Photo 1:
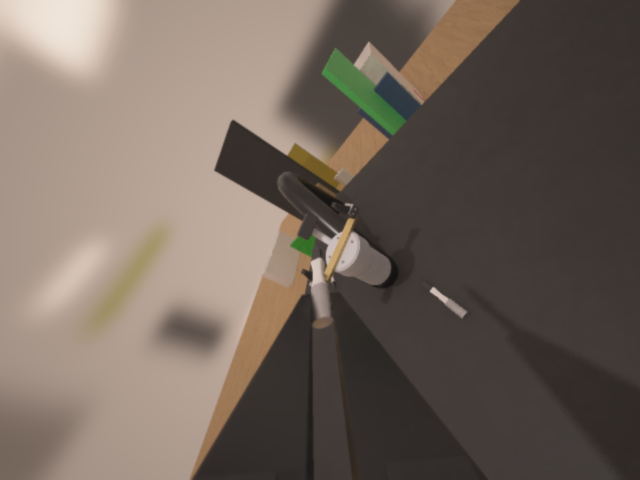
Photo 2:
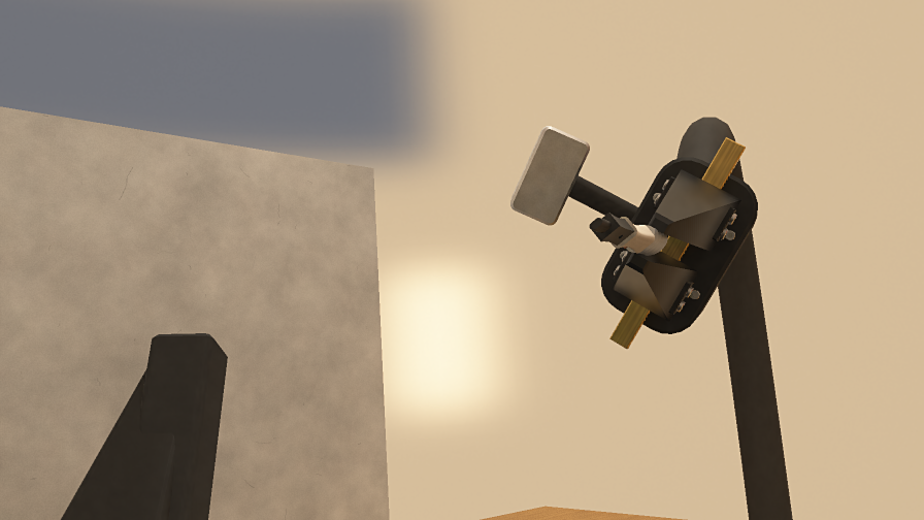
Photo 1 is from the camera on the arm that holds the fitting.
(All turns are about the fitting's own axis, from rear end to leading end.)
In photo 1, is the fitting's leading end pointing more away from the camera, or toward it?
away
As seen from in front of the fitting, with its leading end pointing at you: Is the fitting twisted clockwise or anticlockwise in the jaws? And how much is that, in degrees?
clockwise, 21°
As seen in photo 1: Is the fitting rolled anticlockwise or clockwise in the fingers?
anticlockwise
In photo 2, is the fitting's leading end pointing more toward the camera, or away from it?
toward
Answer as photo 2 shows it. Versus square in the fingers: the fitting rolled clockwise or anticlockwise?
clockwise
